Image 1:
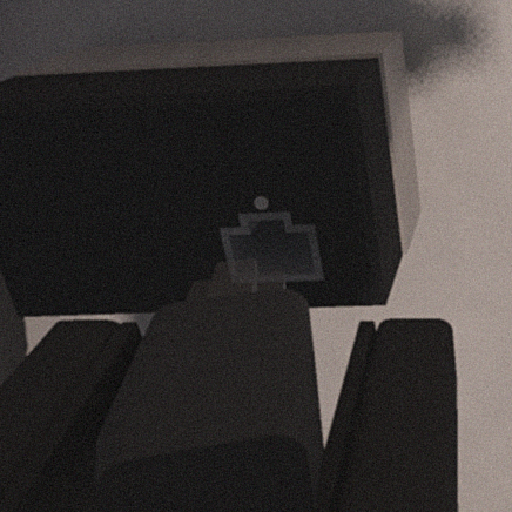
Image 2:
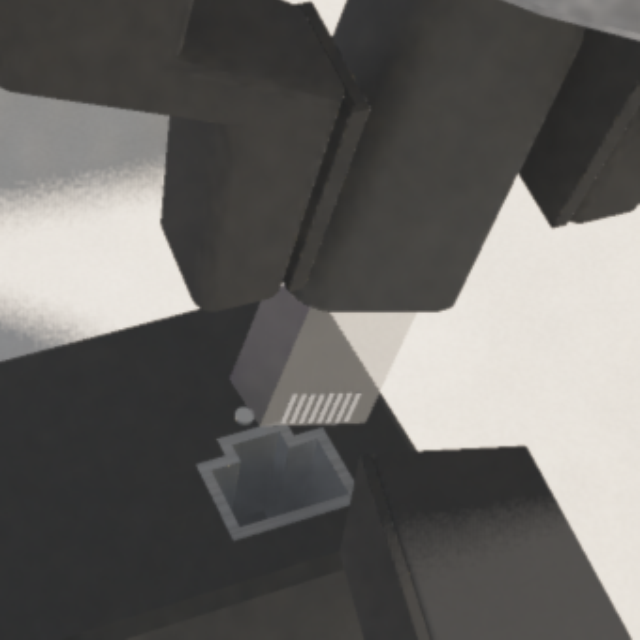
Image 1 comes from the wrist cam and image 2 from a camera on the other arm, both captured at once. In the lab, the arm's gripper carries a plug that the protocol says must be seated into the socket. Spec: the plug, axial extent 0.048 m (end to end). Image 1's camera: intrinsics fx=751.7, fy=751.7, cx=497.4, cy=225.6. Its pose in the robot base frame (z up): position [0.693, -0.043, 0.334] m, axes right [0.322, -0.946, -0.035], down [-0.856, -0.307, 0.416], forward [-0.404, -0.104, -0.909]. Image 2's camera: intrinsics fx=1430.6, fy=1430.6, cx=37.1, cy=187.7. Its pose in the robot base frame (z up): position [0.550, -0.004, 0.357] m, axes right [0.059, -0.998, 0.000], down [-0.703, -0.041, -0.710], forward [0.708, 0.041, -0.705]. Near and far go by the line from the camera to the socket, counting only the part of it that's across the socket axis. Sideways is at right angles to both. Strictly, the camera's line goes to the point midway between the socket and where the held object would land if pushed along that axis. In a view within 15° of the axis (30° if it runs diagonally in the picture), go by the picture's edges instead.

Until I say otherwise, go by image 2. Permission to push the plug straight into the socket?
No. Swing the plug's tail end 9° left and 18° toward the camera, pivoting on its tip. Then push it straight in.
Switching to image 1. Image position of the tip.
(242, 298)
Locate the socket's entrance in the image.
(272, 254)
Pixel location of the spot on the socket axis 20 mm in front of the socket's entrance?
(223, 325)
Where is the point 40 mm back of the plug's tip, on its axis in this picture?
(218, 454)
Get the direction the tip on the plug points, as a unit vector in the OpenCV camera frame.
[-0.27, -0.24, 0.93]
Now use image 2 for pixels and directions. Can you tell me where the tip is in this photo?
(296, 403)
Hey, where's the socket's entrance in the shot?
(279, 482)
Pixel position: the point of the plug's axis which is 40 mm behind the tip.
(461, 25)
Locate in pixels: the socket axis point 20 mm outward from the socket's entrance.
(305, 358)
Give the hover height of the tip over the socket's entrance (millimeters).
13.3 mm
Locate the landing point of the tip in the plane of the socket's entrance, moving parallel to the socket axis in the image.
(279, 482)
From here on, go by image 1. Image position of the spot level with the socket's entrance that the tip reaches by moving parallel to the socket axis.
(272, 254)
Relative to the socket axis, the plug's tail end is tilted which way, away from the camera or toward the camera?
Toward
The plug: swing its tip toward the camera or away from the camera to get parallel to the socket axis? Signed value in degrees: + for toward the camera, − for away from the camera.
19
